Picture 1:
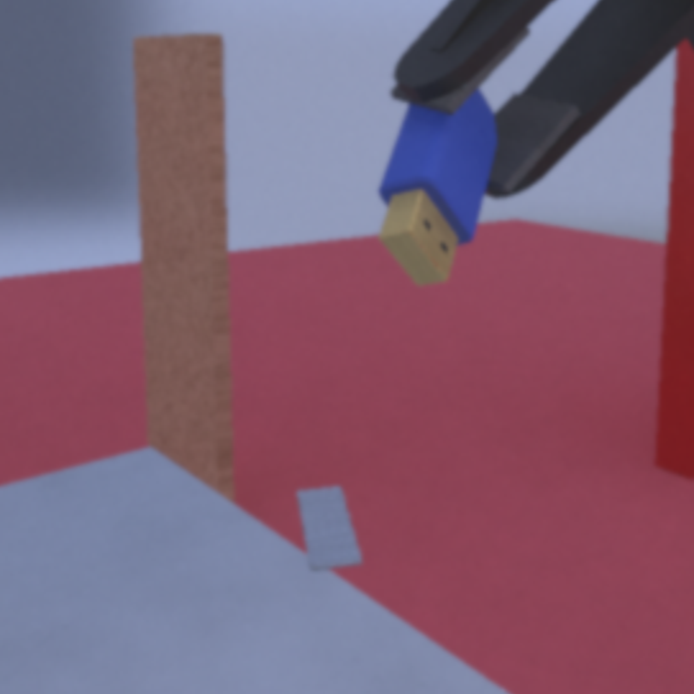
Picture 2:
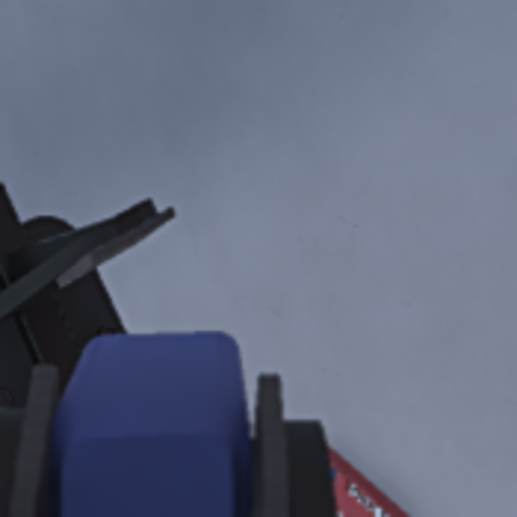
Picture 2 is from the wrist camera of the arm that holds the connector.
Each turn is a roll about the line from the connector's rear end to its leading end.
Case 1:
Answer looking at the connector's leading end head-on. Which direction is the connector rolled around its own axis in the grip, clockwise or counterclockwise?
clockwise

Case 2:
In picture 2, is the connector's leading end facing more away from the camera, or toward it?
away

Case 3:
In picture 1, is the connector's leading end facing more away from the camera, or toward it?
toward

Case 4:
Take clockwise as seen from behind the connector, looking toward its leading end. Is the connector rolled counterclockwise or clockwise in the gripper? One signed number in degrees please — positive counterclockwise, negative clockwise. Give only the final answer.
4.3

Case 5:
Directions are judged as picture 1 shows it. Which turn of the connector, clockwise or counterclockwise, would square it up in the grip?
counterclockwise

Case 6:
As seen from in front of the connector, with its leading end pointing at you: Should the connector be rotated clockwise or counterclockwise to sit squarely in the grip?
counterclockwise
